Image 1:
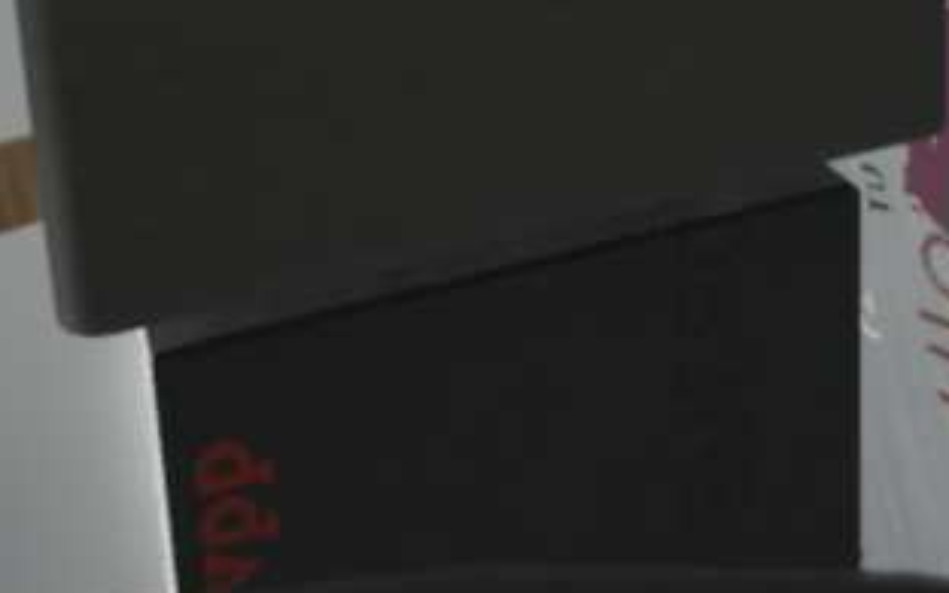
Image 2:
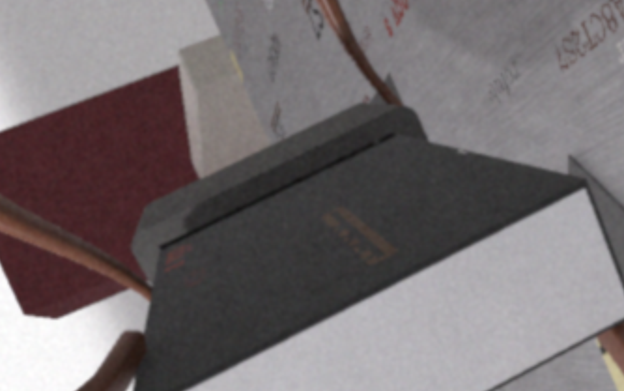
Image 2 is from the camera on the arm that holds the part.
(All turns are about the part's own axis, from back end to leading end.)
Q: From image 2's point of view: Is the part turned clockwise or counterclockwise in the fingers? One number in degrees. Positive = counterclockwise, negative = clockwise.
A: 22

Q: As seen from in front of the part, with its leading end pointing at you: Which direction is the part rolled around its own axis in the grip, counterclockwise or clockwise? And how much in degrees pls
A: 22 degrees clockwise

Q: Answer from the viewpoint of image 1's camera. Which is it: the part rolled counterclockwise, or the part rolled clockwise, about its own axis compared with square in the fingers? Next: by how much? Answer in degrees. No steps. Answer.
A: 22 degrees clockwise

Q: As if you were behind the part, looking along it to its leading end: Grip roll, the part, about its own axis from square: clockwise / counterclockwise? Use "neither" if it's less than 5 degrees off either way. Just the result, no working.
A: counterclockwise
